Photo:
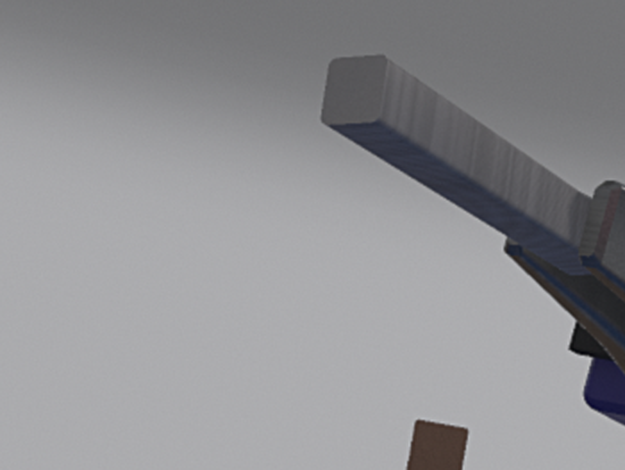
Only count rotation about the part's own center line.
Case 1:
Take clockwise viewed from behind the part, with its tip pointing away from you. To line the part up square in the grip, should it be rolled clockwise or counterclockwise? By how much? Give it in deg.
counterclockwise, 9°

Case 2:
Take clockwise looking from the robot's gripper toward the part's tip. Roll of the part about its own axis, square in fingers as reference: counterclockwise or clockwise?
clockwise
